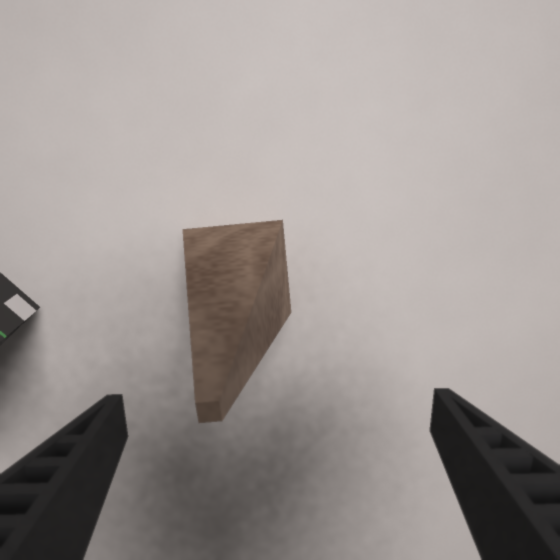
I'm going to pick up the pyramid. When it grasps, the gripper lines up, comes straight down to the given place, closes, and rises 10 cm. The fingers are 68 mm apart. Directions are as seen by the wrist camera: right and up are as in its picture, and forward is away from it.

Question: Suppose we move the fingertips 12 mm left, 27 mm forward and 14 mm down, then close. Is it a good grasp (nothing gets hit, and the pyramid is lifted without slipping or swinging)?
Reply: No
